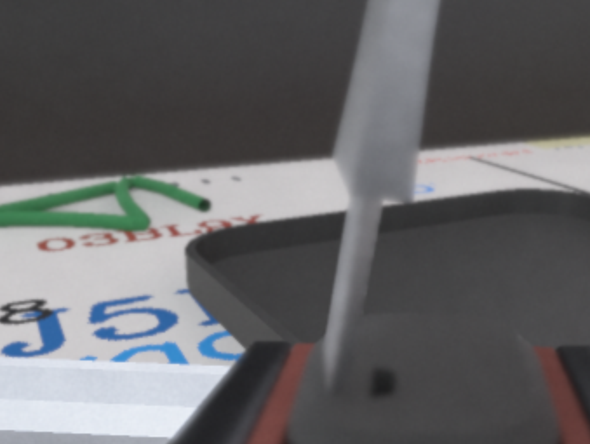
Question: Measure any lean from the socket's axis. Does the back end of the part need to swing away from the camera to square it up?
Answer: Yes
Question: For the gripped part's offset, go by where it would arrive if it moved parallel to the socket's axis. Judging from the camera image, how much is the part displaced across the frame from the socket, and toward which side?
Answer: 3.3 mm toward the left
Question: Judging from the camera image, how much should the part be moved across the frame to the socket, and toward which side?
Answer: 3.3 mm toward the right
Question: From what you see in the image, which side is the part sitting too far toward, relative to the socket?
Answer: The left
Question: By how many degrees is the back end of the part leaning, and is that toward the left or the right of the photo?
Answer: 10°, toward the right.
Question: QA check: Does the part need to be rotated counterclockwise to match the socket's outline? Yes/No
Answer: No
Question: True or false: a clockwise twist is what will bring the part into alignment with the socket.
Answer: True
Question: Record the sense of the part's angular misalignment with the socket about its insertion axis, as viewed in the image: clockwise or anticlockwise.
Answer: anticlockwise
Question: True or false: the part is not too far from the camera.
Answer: True
